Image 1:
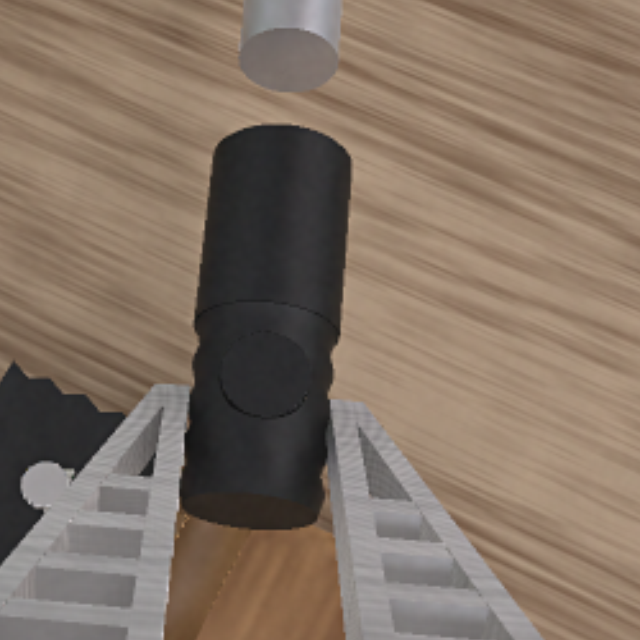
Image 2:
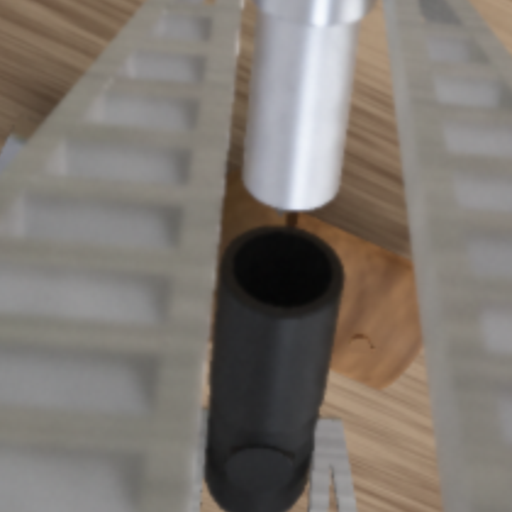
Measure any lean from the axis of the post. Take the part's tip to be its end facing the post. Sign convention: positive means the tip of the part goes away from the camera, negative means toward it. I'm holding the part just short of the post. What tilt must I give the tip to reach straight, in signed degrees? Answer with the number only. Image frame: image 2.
3
